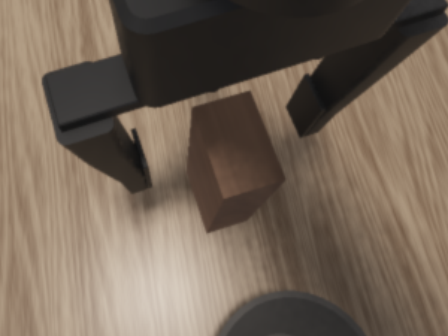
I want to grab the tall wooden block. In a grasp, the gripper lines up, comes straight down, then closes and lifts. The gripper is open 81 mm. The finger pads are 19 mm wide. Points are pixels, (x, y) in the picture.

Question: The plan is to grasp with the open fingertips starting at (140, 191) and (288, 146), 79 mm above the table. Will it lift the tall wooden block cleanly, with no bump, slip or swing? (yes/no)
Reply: yes
